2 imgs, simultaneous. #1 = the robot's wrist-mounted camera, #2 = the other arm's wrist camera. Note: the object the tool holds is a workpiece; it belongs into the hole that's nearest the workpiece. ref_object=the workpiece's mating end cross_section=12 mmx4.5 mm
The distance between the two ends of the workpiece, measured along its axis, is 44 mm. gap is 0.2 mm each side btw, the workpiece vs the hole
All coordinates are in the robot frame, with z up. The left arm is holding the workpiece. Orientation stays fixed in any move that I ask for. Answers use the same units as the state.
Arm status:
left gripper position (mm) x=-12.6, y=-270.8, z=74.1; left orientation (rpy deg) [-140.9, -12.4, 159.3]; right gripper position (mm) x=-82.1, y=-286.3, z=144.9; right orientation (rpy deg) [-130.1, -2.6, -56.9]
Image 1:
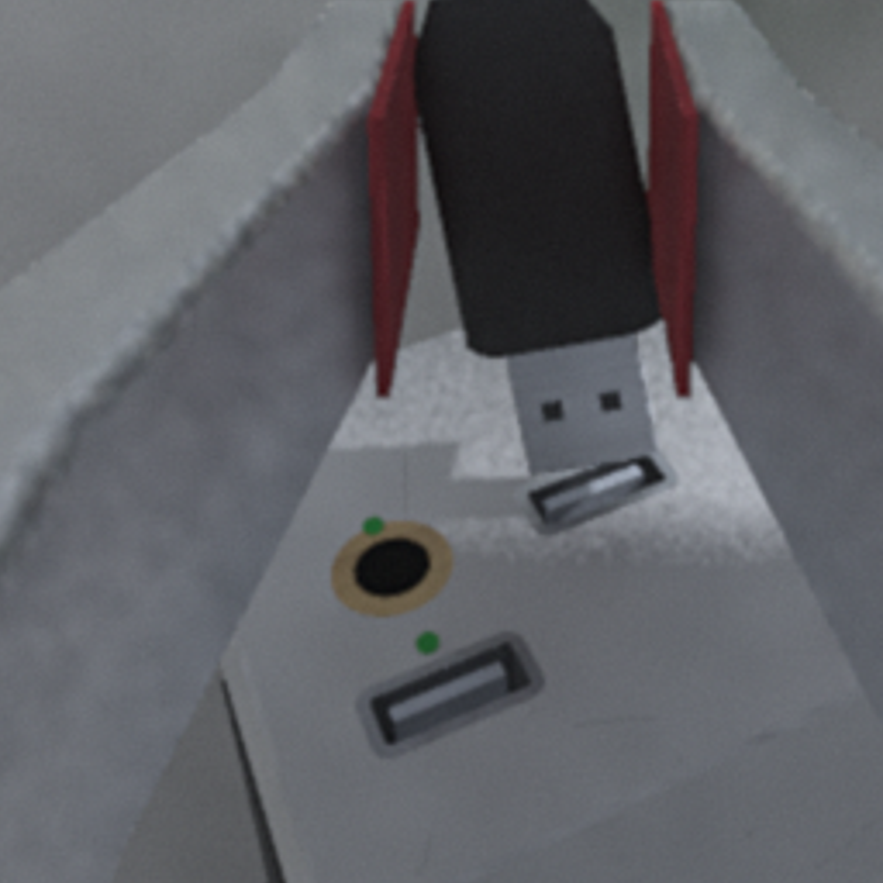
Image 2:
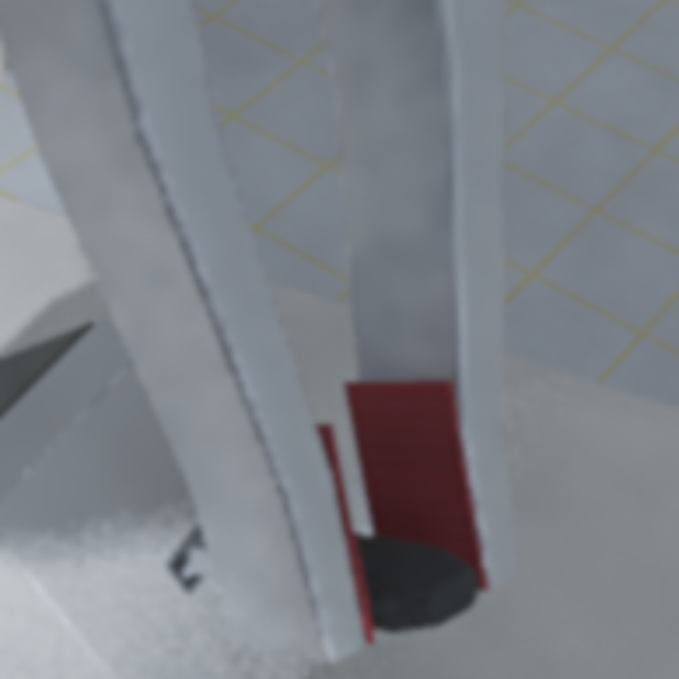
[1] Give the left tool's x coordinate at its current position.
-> -12.6 mm

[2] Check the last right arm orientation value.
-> [-130.1, -2.6, -56.9]
